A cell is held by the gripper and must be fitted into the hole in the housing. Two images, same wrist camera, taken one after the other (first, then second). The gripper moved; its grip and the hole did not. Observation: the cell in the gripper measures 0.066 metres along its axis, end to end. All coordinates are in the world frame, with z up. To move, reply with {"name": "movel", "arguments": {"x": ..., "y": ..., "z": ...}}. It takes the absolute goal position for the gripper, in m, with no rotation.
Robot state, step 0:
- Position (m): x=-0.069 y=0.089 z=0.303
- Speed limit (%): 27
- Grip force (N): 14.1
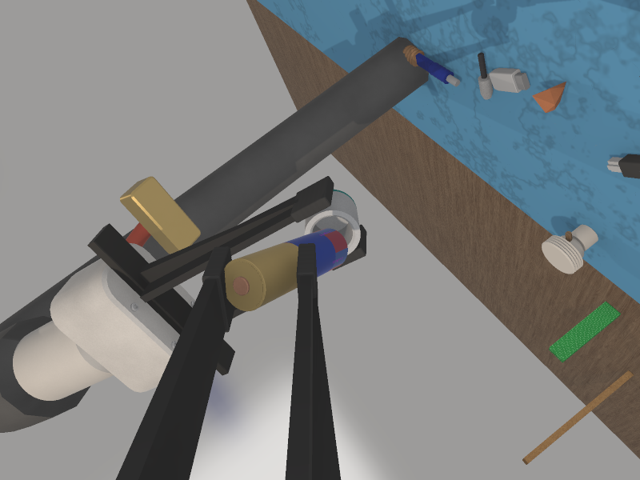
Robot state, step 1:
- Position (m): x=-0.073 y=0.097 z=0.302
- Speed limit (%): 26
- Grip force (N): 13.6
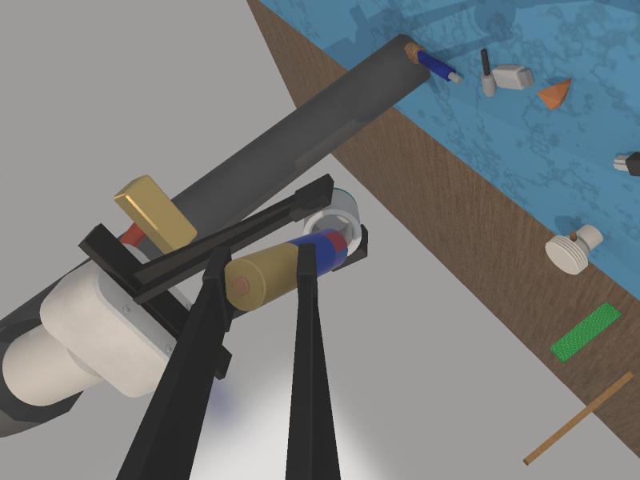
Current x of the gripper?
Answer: -0.073 m
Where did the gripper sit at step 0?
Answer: x=-0.069 y=0.089 z=0.303
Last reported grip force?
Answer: 13.6 N
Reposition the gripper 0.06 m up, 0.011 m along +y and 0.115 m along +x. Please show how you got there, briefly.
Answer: Now at x=-0.073 y=0.097 z=0.302
Move by x=0.115 y=0.011 z=0.060
x: -0.073 + 0.115 = 0.042
y: 0.097 + 0.011 = 0.108
z: 0.302 + 0.060 = 0.362
So: {"name": "movel", "arguments": {"x": 0.042, "y": 0.108, "z": 0.362}}
